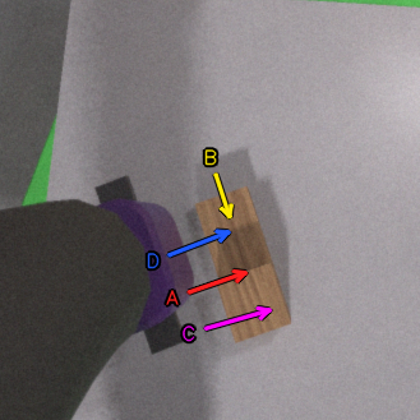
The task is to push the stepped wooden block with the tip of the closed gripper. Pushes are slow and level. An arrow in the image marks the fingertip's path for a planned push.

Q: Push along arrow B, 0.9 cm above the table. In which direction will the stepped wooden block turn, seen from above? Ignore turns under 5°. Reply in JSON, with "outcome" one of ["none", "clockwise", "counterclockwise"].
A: {"outcome": "none"}
